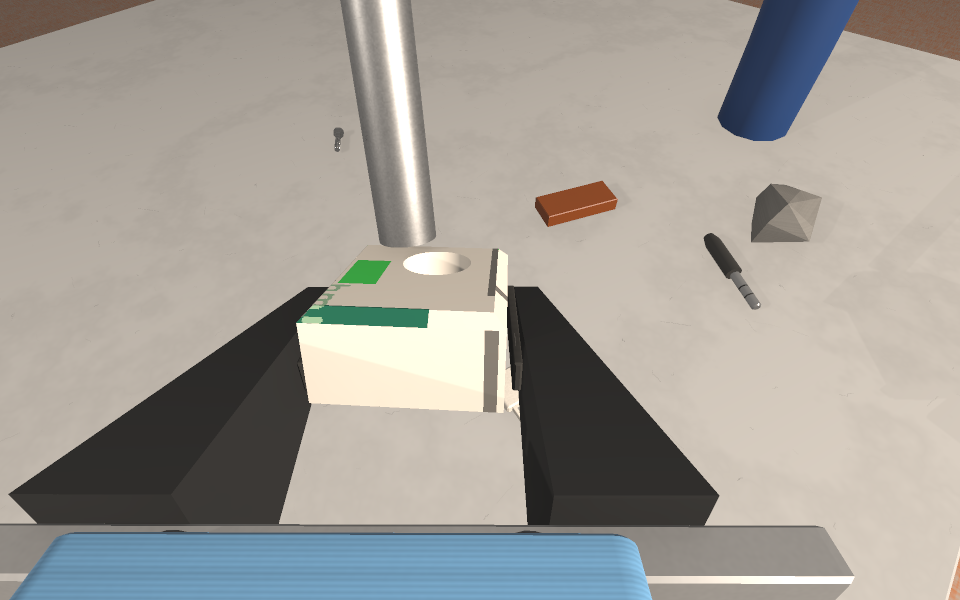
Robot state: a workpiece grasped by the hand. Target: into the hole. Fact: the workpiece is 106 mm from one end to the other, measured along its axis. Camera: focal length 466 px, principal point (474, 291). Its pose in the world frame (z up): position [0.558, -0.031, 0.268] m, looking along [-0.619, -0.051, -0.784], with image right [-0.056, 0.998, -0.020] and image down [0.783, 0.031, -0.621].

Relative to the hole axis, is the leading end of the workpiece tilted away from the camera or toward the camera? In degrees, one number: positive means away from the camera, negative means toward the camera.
+1
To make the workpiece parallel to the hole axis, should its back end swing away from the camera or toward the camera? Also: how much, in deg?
Away, 1 deg
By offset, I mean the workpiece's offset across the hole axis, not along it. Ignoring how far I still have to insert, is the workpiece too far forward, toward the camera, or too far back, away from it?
It's too far back.
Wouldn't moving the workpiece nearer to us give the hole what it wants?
Yes
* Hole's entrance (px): (437, 262)
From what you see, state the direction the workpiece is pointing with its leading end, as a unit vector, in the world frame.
[0.44, 0.08, -0.89]
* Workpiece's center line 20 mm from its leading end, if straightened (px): (403, 150)
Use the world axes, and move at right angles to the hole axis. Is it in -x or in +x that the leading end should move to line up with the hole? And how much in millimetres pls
+x, 9.8 mm
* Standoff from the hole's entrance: 1.9 mm
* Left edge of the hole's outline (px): (403, 263)
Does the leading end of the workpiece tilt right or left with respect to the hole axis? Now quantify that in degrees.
Right, 5 deg
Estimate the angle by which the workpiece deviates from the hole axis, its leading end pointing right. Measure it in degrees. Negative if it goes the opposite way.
+5
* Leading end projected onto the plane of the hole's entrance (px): (408, 245)
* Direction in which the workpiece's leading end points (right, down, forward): [0.07, 0.90, 0.42]
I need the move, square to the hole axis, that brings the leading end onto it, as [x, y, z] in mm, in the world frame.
[9.8, 8.4, 5.3]
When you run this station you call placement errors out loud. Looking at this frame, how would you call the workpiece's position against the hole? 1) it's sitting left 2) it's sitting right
1
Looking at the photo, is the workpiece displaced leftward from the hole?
Yes
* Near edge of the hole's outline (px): (438, 274)
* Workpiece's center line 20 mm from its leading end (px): (396, 150)
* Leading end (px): (408, 237)
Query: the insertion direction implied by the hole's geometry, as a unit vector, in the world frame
[0.47, 0.00, -0.88]
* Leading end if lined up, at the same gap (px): (437, 254)
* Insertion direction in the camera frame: [-0.01, 0.92, 0.40]
